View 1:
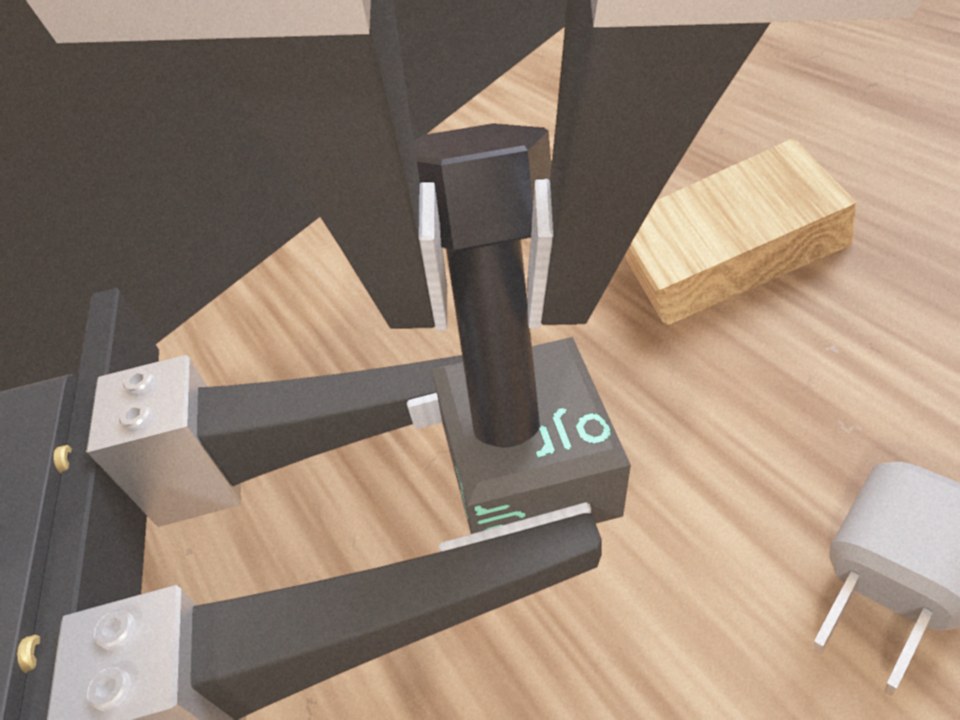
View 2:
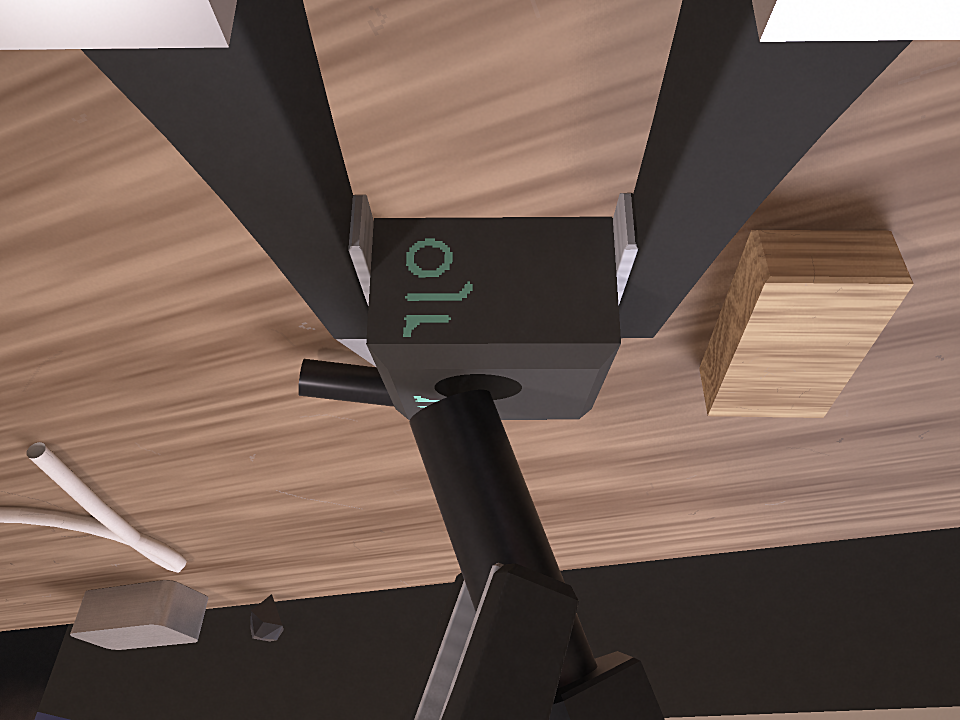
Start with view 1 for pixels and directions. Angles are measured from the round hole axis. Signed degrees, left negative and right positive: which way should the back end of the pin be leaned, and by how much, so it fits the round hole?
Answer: +2°
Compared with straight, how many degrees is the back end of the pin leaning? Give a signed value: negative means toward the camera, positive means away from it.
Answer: +21°
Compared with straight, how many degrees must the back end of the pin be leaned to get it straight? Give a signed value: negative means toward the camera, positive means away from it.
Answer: -21°
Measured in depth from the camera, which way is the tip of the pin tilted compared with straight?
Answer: Toward the camera
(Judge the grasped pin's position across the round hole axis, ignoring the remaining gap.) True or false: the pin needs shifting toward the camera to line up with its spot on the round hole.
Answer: False
